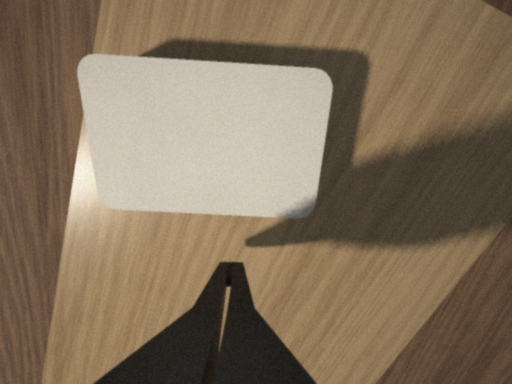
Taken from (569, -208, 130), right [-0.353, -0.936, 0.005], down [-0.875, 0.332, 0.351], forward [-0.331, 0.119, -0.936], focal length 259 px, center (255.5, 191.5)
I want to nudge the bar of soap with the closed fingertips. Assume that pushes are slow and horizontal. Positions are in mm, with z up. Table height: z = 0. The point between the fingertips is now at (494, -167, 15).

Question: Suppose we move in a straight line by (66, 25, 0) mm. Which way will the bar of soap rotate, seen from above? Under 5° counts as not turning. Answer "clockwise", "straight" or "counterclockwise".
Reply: clockwise

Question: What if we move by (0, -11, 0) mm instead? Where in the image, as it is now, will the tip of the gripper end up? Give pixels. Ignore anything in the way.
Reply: (251, 258)
